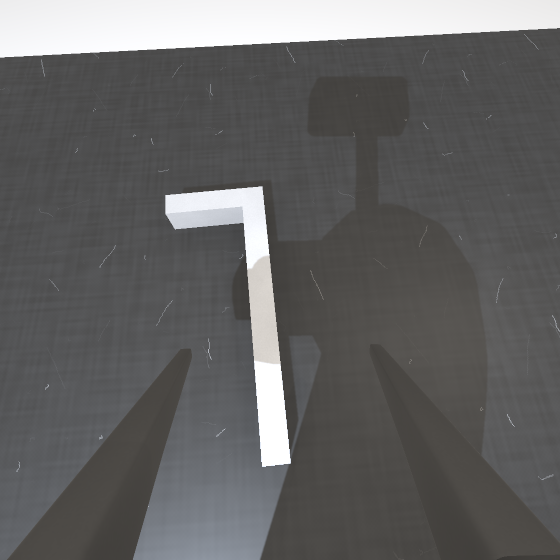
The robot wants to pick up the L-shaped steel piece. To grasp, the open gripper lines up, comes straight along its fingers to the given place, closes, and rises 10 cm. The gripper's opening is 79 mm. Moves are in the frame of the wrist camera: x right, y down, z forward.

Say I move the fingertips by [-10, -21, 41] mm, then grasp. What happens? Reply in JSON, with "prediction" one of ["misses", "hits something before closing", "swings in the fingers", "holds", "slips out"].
{"prediction": "misses"}
